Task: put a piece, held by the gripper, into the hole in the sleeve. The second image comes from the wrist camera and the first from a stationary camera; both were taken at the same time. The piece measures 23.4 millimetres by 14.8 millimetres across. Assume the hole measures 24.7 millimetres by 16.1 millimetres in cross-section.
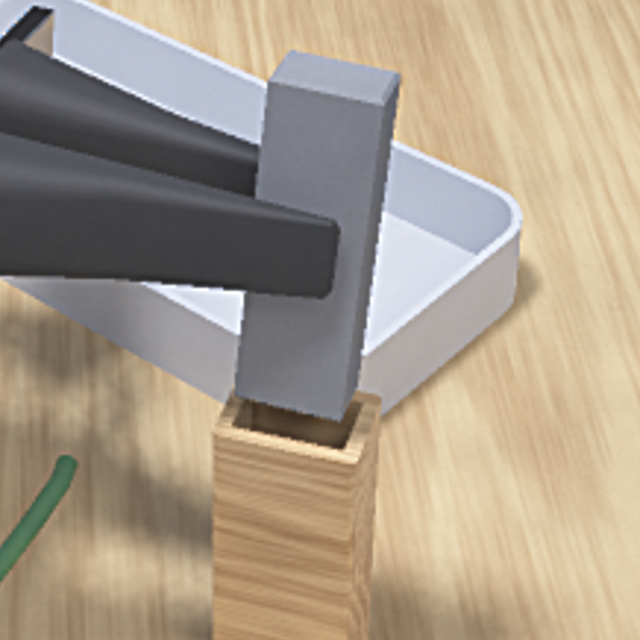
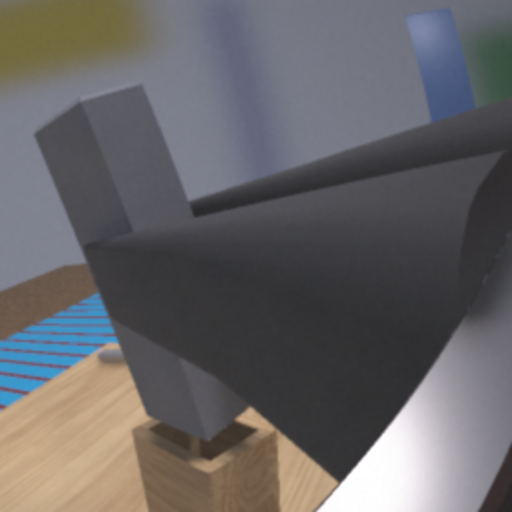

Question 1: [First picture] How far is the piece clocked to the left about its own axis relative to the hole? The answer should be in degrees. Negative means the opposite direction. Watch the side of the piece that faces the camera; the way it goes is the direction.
0

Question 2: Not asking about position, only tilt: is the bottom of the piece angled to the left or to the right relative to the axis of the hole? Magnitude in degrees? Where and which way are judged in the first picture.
left, 5°

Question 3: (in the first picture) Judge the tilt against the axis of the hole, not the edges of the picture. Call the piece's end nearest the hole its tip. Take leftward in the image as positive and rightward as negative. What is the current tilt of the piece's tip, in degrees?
5°

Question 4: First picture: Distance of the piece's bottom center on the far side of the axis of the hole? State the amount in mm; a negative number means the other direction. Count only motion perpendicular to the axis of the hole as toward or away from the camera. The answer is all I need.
1

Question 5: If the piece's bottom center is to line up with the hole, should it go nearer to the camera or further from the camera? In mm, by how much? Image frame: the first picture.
nearer, 1 mm

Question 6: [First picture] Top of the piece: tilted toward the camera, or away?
Away

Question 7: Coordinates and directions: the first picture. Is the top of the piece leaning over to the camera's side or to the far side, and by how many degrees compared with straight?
To the far side, 7 degrees.
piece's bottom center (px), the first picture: (295, 393)
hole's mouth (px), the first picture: (297, 414)
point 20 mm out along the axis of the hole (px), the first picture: (300, 341)
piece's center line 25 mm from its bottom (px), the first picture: (308, 292)
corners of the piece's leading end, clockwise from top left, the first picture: (255, 366), (352, 390), (336, 421), (238, 397)
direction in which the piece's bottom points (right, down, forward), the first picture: [-0.08, 0.89, 0.46]
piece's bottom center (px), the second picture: (198, 414)
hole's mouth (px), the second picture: (201, 430)
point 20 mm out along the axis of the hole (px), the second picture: (189, 356)
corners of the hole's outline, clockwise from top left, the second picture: (146, 429), (193, 404), (259, 429), (210, 461)
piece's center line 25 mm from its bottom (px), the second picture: (167, 322)
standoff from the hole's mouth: 5 mm
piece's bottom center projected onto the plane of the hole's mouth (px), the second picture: (201, 432)
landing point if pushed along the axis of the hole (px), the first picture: (295, 411)

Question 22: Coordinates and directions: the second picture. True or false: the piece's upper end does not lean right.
true

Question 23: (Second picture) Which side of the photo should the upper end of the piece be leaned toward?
The right.
